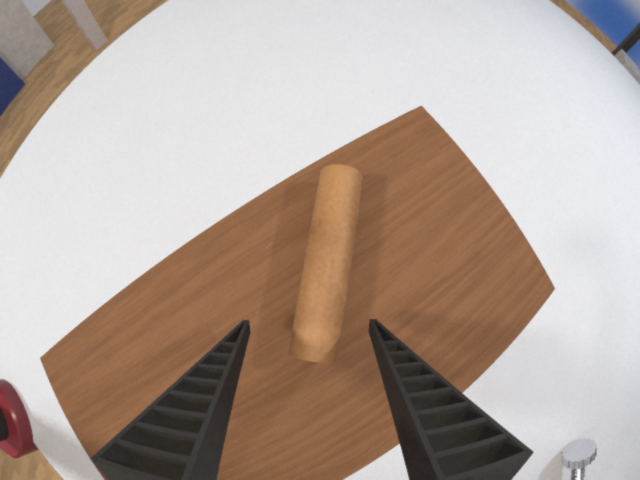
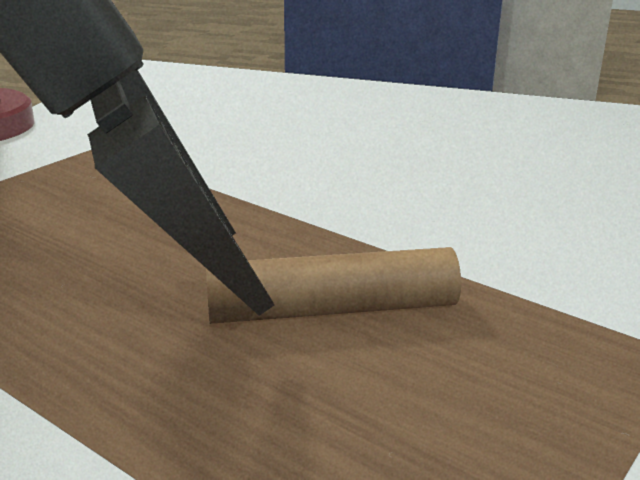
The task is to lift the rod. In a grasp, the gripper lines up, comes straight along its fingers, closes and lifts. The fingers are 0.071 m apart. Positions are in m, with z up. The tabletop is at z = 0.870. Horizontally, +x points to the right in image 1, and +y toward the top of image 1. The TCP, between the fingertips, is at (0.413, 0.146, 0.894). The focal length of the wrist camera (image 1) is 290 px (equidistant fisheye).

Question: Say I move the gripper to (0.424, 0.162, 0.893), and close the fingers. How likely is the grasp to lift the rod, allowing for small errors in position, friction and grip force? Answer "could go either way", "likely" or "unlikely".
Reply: could go either way

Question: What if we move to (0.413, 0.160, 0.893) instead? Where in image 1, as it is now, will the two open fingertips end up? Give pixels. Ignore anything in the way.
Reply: (250, 302) and (368, 302)

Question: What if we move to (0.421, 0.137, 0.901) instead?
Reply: (261, 341) and (385, 339)
